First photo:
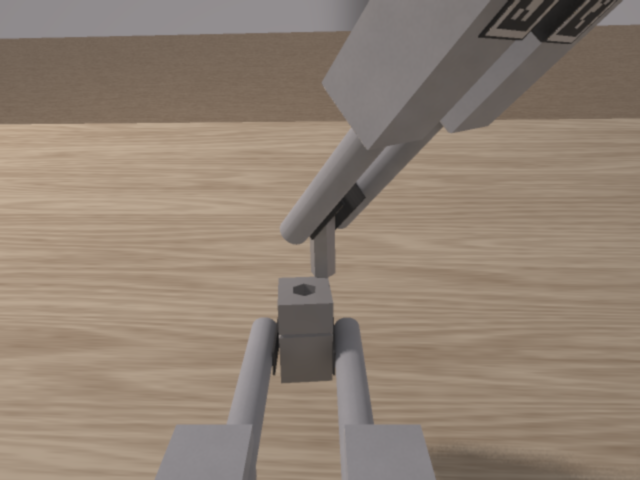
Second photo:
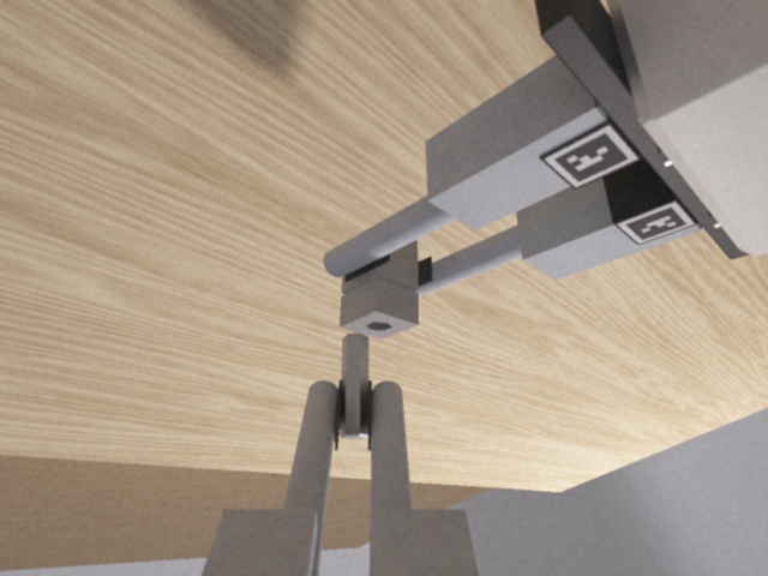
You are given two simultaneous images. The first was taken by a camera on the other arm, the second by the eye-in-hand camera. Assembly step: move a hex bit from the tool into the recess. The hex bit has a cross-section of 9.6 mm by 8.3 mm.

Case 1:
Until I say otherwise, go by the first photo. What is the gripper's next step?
Roll the hex bit 15° clockwise, as seen from its back end. Shift the hex bit 7.3 mm left and 4.2 mm closer to the camera. Then slide it straight in.
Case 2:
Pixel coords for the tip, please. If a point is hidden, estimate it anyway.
x=323, y=273
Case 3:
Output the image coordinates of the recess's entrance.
x=304, y=289
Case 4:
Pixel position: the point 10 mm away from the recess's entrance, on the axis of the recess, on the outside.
x=303, y=265
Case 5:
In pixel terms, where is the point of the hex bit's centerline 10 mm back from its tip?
x=322, y=250
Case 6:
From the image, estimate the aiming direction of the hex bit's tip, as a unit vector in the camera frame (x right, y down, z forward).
[0.03, 0.92, 0.39]
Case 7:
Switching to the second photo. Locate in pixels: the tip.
x=355, y=336
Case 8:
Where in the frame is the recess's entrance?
x=378, y=326
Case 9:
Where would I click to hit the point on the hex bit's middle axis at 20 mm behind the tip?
x=354, y=392
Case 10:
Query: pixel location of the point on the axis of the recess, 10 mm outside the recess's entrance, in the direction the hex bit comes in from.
x=378, y=352
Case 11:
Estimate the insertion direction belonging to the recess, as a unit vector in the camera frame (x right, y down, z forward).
[0.01, -0.91, 0.42]
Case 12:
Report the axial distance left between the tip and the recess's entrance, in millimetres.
4.6
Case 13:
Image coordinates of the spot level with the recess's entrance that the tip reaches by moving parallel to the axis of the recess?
x=355, y=324
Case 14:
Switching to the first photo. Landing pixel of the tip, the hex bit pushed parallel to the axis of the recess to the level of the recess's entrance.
x=323, y=284
